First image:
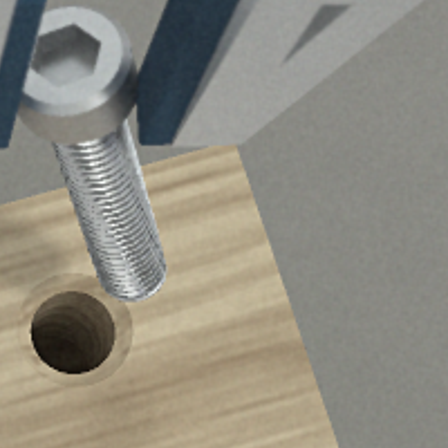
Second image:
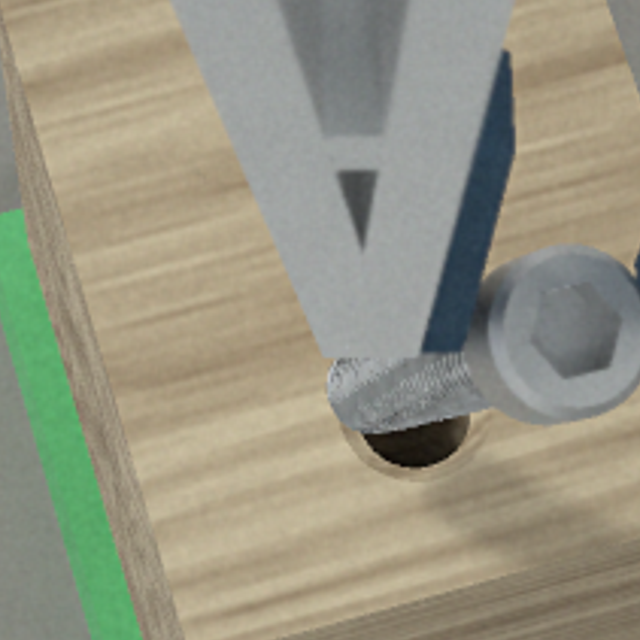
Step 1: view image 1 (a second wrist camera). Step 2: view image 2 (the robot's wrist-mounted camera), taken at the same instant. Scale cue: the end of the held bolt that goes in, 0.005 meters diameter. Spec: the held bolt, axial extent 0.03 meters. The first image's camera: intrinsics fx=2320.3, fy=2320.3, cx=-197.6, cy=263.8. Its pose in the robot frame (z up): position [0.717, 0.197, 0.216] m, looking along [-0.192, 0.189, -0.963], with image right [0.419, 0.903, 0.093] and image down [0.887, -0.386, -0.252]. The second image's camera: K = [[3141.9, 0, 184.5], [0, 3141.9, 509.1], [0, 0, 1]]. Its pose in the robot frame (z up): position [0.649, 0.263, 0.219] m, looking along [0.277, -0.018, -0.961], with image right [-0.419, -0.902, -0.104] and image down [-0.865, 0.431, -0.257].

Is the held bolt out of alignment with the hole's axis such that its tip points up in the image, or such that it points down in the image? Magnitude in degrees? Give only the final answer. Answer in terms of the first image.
down, 13 deg
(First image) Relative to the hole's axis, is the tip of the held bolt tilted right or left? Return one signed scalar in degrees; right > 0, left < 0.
15
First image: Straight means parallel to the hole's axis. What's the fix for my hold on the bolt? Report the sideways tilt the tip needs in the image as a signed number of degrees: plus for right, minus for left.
-15°
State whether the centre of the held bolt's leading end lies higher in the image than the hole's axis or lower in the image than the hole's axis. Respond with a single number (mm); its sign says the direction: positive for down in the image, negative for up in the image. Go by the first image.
-2
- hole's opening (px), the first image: (74, 329)
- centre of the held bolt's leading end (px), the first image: (132, 272)
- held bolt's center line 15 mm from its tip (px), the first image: (102, 172)
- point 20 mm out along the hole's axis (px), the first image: (107, 269)
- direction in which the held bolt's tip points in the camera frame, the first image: [0.26, 0.44, 0.86]
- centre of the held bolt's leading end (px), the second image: (368, 388)
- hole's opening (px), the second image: (415, 407)
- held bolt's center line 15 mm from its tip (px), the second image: (463, 362)
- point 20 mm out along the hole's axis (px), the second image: (441, 281)
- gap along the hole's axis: 10 mm
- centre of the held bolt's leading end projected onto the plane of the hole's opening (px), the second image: (360, 444)
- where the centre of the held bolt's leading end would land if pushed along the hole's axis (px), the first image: (115, 301)
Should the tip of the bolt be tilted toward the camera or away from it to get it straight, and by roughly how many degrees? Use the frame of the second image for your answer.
Toward the camera, 11°
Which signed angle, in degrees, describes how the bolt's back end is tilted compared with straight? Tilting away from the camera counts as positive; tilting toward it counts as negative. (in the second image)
-11°
